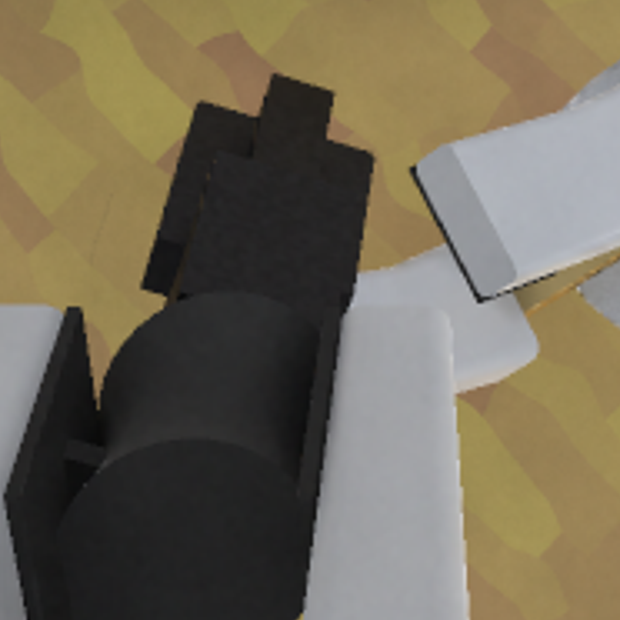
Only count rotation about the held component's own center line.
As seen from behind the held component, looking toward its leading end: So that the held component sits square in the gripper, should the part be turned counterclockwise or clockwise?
counterclockwise
